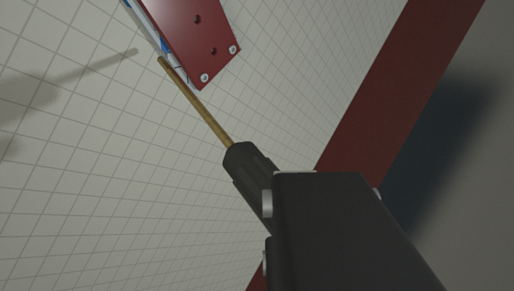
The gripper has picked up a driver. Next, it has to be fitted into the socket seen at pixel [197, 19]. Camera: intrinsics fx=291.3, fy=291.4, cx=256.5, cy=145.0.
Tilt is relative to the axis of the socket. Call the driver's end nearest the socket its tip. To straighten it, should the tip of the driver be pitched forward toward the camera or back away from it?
The tip should be pitched forward toward the camera.
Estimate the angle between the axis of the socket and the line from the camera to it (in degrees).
37 degrees
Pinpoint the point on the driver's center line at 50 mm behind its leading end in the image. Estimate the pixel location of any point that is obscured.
[219, 131]
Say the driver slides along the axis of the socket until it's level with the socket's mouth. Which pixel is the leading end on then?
[156, 57]
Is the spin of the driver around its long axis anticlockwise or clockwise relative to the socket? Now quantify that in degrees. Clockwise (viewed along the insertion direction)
Hard to tell from this view: somewhere between 37 degrees clockwise and 1 degree anticlockwise. I'd look again from closer, or from another side.
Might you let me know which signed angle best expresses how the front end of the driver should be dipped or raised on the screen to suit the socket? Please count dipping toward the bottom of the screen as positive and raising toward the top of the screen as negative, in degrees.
+16°
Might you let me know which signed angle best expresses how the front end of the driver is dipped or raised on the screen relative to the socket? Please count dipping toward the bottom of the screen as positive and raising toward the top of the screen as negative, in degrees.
-16°
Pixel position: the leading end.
[160, 58]
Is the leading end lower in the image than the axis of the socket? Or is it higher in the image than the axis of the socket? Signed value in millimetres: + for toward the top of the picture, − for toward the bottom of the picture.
-21.6
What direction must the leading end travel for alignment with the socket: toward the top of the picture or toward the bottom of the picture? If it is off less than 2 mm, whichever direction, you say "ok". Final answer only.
Up
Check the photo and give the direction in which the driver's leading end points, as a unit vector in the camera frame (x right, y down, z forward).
[-0.57, -0.65, 0.49]
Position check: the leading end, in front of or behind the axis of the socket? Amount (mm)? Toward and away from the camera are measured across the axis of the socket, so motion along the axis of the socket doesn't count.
In front, 14.9 mm
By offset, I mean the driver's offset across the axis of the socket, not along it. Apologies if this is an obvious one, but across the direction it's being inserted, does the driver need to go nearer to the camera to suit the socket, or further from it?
further
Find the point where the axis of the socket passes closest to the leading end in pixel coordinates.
[201, 20]
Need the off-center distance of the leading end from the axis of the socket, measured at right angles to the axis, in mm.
26.3 mm
